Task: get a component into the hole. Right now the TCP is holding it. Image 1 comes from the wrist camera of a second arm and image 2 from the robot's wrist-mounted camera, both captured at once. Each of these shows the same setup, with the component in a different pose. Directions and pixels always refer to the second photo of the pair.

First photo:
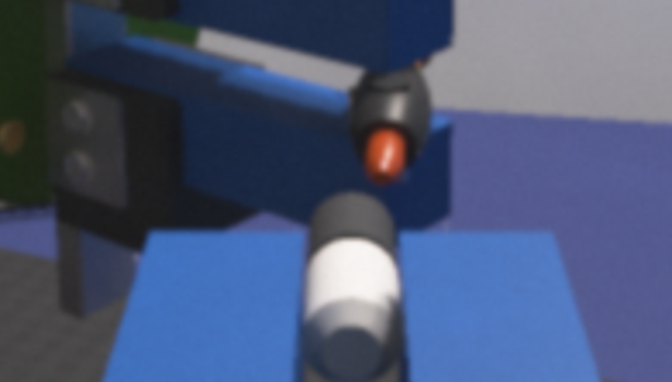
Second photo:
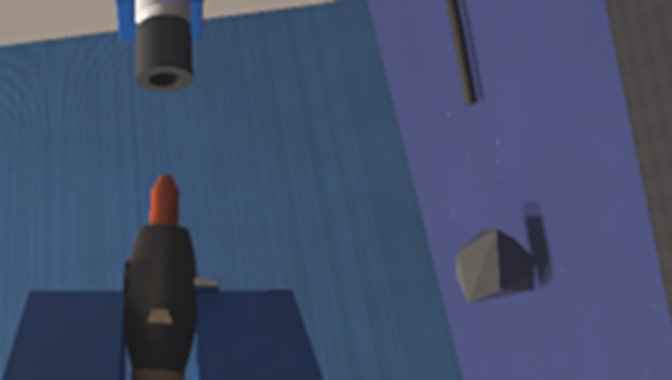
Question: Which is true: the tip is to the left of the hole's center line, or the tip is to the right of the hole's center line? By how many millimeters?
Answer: 0 mm
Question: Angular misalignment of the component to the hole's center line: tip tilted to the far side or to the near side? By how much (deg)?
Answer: Near side, 4°
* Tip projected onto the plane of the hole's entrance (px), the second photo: (165, 89)

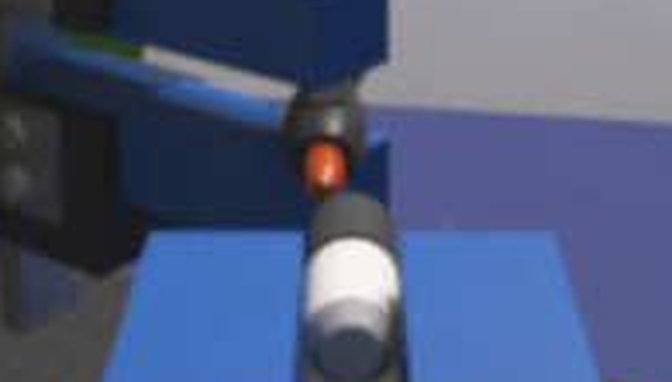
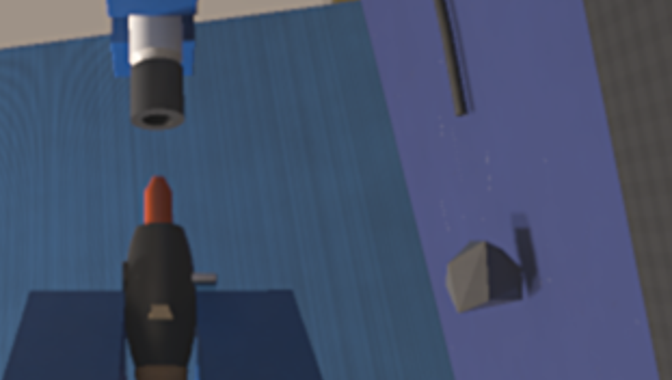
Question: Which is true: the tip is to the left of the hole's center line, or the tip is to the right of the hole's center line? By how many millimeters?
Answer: 0 mm
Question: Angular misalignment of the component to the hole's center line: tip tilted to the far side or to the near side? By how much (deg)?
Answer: 0°
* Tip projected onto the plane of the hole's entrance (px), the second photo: (157, 112)
